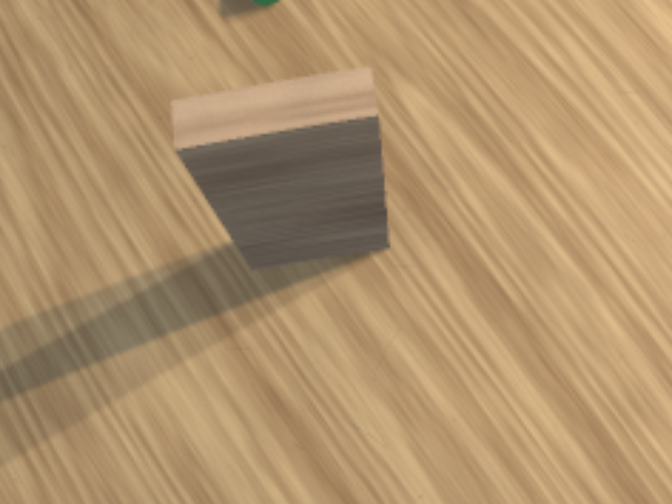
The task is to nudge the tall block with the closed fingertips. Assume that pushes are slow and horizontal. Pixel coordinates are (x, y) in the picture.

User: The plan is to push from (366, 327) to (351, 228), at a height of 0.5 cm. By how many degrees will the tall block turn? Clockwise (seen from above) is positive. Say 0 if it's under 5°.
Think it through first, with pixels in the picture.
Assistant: In the picture, it goes mostly up.
The center of mass is at (299, 186). Projected to the push's height, it's at (316, 237).
The push's line passes right of the center of mass.
Pushing up, right of the center of mass, turns it counterclockwise.
Answer: -23
